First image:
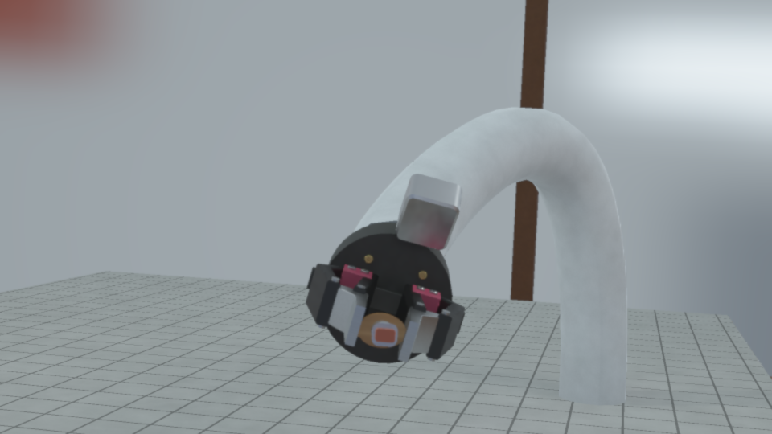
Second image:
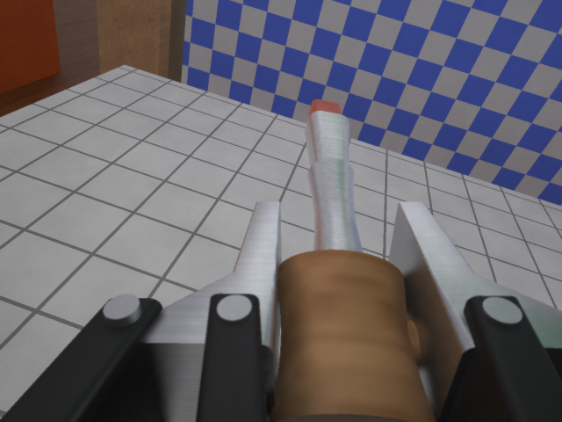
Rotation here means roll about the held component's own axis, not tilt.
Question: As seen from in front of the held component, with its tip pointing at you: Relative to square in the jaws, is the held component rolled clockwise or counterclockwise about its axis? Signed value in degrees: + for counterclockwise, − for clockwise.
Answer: 12.3
